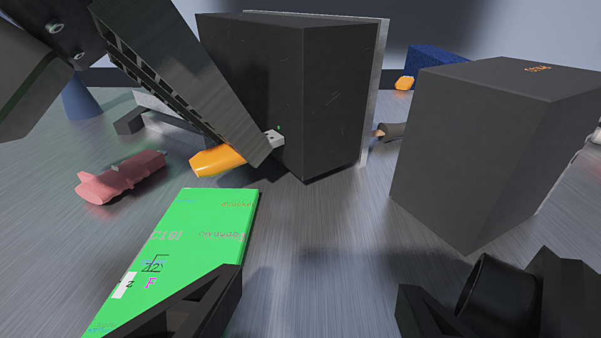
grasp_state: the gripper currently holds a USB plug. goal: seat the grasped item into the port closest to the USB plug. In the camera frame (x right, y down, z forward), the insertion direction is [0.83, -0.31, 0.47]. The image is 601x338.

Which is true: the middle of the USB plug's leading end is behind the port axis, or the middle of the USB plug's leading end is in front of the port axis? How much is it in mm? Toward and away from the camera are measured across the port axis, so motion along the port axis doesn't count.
in front, 0.1 mm
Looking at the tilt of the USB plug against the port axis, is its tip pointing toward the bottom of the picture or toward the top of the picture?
up
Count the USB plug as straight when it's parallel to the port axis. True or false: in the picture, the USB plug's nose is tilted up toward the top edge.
True
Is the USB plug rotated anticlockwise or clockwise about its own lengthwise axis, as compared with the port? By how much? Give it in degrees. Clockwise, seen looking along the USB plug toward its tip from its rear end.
0.0 degrees
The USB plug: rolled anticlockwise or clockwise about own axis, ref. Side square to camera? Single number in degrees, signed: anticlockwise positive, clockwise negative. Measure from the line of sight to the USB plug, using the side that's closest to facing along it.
-31.1
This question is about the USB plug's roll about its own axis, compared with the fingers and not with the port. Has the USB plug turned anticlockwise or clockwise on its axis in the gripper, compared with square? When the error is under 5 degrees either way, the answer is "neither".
clockwise
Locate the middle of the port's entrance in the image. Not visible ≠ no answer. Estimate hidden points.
(279, 136)
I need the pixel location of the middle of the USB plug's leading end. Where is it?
(278, 136)
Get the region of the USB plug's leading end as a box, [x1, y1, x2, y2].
[272, 128, 285, 144]
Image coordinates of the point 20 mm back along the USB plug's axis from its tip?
(245, 148)
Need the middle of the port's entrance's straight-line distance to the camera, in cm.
14.1 cm
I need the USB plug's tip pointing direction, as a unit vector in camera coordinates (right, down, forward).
[0.80, -0.38, 0.46]
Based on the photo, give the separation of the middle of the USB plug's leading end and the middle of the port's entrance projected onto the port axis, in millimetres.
0.5 mm
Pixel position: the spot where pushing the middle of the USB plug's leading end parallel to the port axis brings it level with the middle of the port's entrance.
(279, 136)
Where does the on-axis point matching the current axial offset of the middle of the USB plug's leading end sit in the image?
(278, 136)
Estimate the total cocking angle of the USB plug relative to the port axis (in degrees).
4.2 degrees
